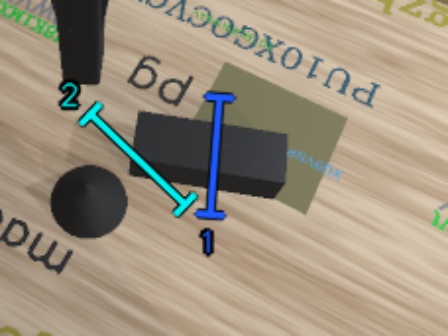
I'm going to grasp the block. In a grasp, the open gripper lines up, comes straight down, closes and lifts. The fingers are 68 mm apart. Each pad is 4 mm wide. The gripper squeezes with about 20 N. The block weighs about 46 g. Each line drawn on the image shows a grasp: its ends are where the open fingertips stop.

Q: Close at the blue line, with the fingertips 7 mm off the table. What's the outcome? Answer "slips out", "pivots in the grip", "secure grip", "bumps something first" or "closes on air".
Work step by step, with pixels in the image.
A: Open fingertips: (210, 214) and (219, 97)
Way in: clear.
The fingers overlap it by 18 mm from their tips.
Width at the pads: 26 mm
Once gripped, the pads press on it head-on.
Weight: about 46 g
Center of mass: (206, 155), 5 mm horizontally from the middle of where it's gripped
The pads can hold that.
Answer: secure grip
